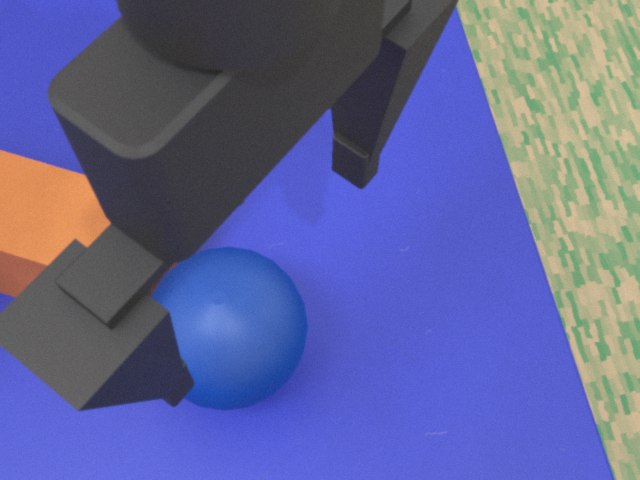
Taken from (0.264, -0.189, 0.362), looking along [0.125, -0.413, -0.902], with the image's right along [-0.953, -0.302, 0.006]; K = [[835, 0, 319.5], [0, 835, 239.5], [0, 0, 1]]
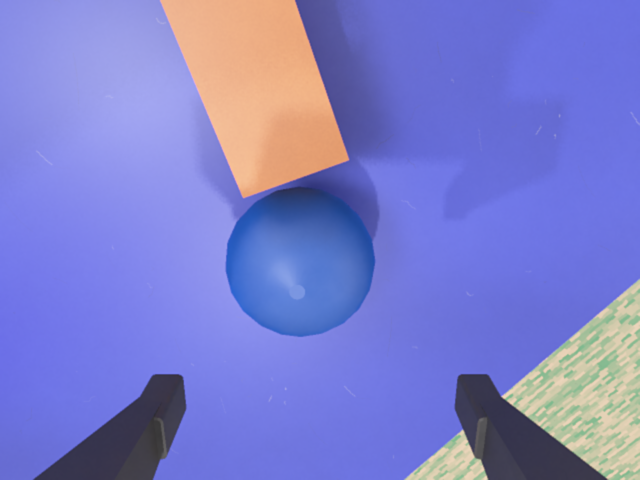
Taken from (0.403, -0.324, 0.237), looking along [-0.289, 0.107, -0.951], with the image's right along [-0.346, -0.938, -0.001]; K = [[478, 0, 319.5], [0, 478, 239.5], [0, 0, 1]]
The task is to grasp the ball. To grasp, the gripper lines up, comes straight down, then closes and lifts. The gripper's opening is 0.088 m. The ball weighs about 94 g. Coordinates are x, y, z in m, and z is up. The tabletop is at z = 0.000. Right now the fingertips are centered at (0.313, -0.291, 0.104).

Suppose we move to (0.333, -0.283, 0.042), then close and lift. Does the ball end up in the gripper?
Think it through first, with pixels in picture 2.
Open fingertips: (187, 276) and (388, 276)
Their height above the table: 0.042 m
Way in: clear.
The fingers overlap it by 0.025 m from their tips.
Width at the pads: 0.064 m
Once gripped, the pads press on it about 10° from head-on.
Weight: about 94 g
Center of mass: (300, 261), 0.004 m horizontally from the middle of where it's gripped
The pads can hold that.
Answer: Yes
